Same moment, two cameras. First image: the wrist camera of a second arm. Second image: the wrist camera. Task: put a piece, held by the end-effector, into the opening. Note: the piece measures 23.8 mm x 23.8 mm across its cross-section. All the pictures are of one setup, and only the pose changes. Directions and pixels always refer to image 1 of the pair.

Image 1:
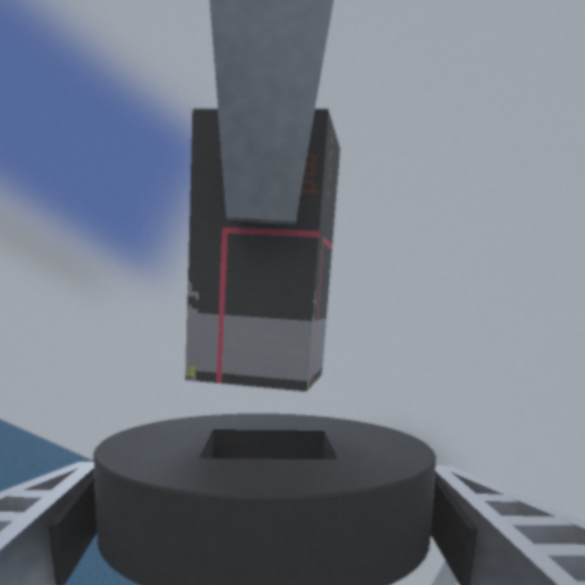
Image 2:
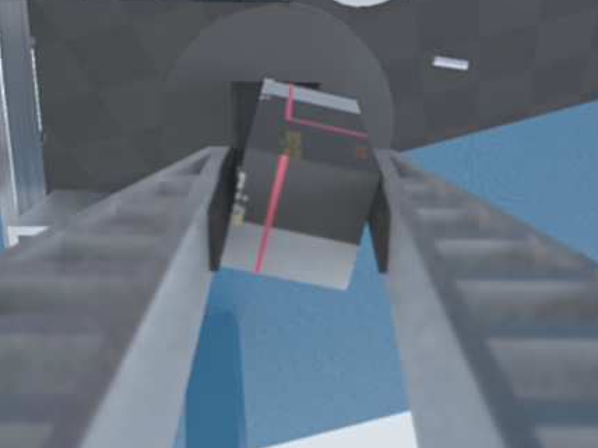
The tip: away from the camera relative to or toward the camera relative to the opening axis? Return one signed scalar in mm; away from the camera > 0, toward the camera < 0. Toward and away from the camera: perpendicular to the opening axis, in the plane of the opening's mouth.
7
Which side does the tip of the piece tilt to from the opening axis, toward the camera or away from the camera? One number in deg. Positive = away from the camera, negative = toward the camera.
2.0
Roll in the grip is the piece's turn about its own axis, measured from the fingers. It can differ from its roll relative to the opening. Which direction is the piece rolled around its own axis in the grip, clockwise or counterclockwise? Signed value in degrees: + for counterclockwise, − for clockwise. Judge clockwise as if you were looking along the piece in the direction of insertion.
-12.2
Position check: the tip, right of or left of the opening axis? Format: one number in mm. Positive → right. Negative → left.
-2
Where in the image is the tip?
[259, 377]
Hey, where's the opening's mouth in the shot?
[268, 442]
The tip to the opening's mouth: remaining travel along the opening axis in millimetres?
12 mm

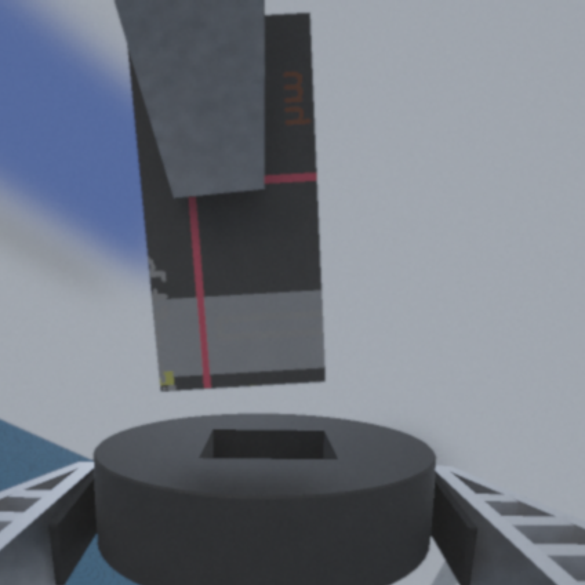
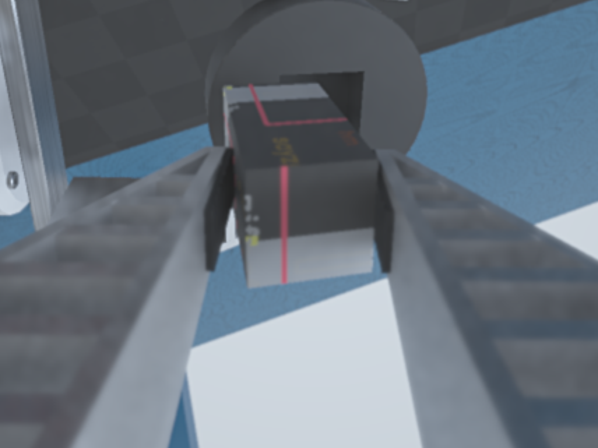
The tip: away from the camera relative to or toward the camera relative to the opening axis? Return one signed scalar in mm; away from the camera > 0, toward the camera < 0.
-17
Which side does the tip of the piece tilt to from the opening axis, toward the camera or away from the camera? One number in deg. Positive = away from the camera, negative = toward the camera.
-0.4
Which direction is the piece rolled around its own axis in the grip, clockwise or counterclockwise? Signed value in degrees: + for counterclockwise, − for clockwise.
0.2
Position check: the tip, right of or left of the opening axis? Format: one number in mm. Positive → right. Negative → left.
-4
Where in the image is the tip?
[246, 378]
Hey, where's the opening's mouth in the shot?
[268, 442]
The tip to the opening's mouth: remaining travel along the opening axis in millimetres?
15 mm

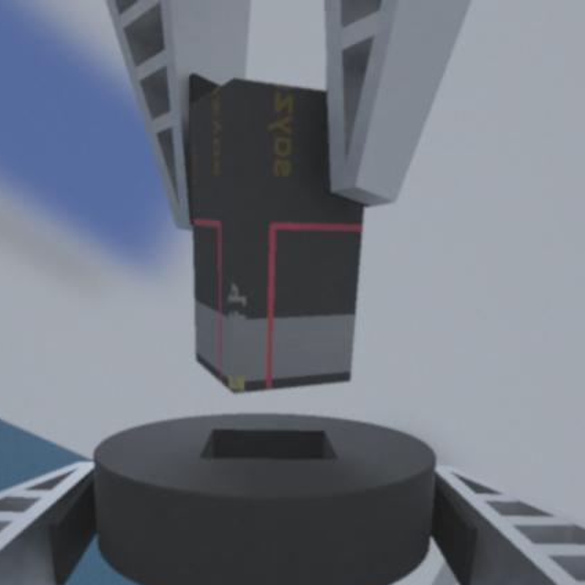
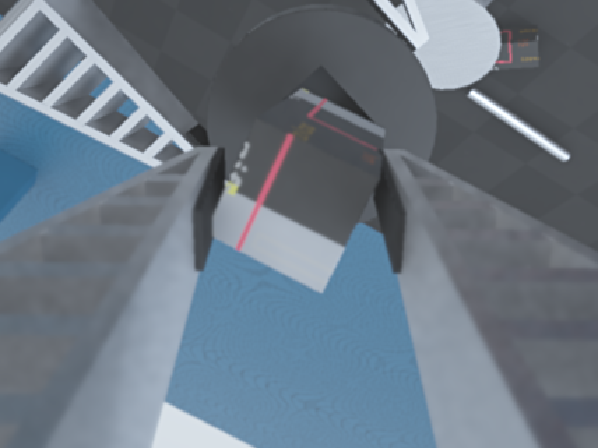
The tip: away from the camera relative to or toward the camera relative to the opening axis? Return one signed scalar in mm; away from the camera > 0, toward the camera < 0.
2
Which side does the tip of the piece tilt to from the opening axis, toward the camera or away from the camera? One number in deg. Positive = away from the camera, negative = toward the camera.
9.9
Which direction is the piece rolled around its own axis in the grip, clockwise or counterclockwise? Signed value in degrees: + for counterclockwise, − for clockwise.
-23.8
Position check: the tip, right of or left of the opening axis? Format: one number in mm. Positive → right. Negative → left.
0
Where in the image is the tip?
[269, 371]
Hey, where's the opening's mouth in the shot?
[268, 442]
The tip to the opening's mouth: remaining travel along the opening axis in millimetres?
14 mm

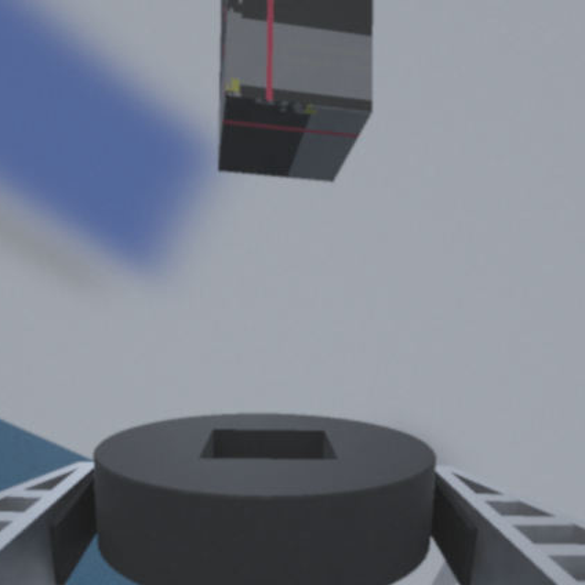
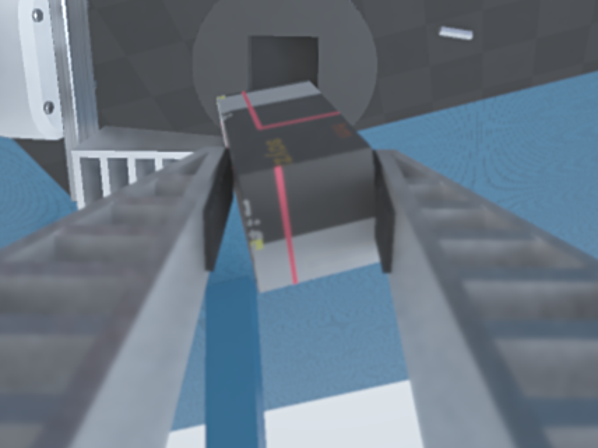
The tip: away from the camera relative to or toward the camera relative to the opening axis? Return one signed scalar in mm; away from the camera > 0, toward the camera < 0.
-1
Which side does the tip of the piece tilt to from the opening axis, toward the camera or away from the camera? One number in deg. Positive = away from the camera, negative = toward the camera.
-13.3
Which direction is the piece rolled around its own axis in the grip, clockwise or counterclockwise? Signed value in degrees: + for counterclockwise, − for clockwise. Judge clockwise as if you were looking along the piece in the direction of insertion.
8.2
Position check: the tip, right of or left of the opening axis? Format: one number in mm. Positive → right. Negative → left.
3
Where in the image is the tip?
[287, 145]
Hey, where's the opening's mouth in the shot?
[268, 442]
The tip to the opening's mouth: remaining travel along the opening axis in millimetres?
56 mm
